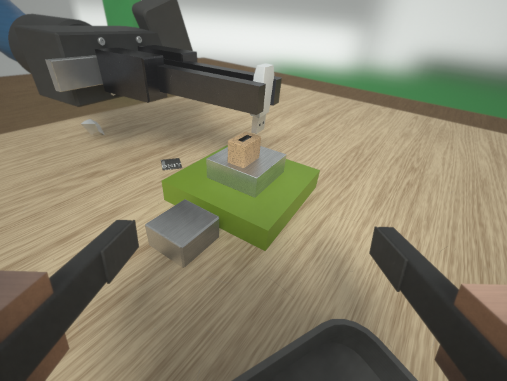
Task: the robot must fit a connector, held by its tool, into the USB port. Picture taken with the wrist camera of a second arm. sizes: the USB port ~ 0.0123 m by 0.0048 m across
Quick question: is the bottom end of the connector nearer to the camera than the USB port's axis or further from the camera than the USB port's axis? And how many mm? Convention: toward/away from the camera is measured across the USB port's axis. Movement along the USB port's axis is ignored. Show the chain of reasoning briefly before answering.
Tip at [257, 130], USB port at [245, 138]
Gap along the axis ≈ 3.2 mm
Pushed straight in, it lands at [257, 135]
Its miss has a component of 4.2 px further from the camera
Scale that way ≈ 0.56 px/mm
Offset = 4.2 / 0.56 = 7.5 mm
Answer: further, 7.5 mm

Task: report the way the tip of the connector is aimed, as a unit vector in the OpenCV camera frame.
[-0.10, 0.81, 0.58]

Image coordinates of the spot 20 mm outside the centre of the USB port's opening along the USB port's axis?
[246, 109]

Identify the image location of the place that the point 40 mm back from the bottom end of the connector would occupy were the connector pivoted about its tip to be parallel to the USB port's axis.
[263, 68]
